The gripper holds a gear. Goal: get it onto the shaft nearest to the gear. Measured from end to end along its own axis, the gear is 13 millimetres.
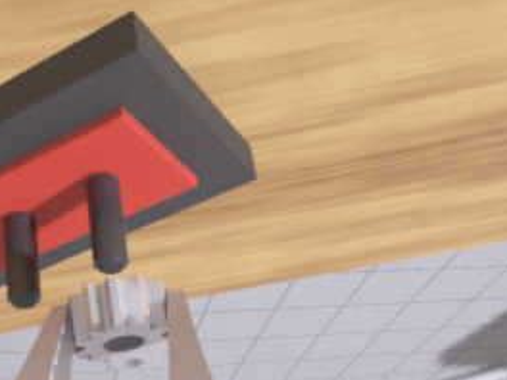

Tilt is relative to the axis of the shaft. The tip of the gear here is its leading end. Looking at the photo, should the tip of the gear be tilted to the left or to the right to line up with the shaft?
To the right.

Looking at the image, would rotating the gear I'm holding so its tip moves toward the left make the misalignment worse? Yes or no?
Yes
